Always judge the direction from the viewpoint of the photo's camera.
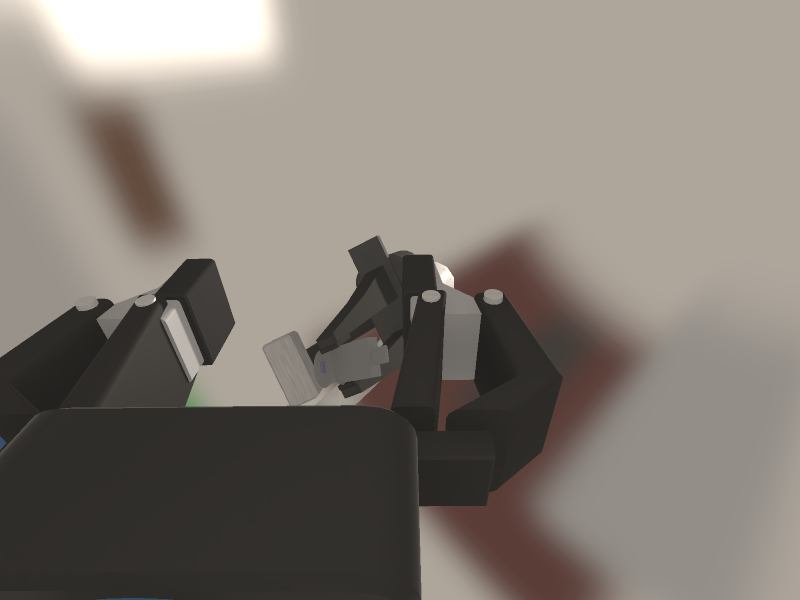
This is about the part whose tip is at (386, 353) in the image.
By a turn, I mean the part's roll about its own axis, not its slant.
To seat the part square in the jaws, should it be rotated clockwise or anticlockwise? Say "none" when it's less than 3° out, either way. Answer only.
anticlockwise
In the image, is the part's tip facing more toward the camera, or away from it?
toward
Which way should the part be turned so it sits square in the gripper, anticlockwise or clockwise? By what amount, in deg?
anticlockwise, 24°
